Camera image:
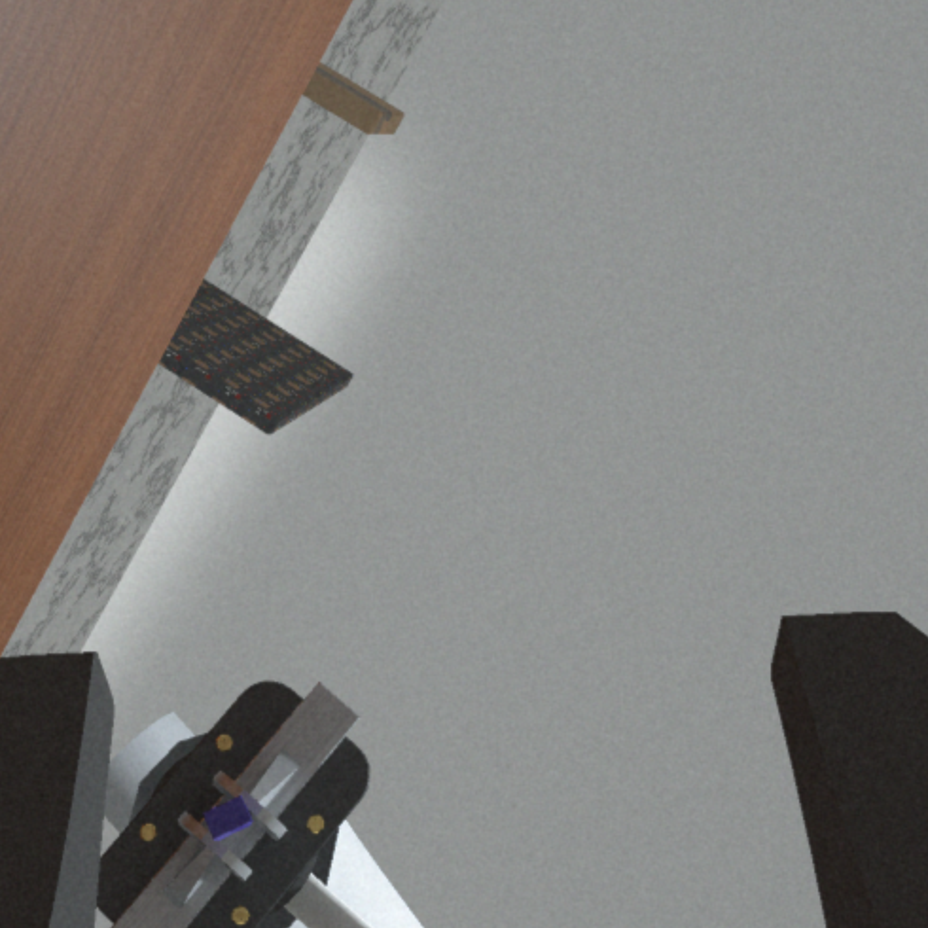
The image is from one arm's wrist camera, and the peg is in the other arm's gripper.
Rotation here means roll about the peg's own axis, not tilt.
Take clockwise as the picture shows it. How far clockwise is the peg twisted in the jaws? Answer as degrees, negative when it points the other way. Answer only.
25
